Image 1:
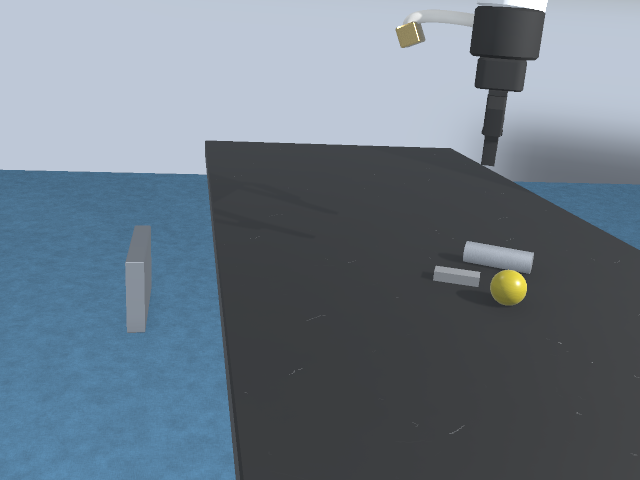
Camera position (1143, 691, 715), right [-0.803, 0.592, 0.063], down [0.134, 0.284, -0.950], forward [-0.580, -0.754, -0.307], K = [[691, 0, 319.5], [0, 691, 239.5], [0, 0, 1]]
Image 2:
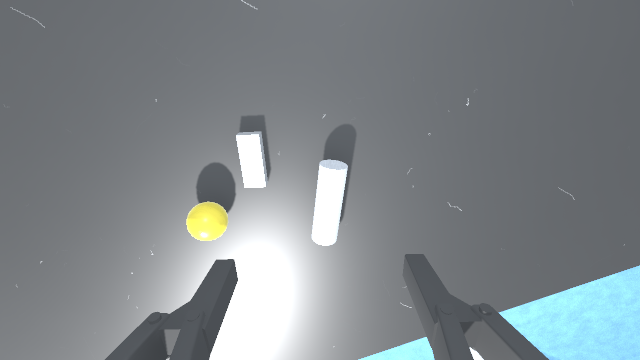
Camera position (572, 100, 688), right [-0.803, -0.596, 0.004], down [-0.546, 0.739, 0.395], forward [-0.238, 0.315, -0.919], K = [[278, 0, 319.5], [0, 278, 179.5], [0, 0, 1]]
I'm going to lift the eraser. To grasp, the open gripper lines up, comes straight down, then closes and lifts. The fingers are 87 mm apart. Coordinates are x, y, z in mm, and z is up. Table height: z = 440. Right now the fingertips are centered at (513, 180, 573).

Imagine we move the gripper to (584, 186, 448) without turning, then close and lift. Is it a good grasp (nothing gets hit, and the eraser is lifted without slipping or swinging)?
Yes

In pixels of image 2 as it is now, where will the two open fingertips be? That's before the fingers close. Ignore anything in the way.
(201, 138) and (299, 135)

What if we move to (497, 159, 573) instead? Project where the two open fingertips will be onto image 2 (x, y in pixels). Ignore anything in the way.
(284, 259) and (455, 254)

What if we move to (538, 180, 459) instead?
(246, 166) and (346, 163)

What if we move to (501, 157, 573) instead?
(280, 252) and (453, 247)

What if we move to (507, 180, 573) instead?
(246, 275) and (411, 270)
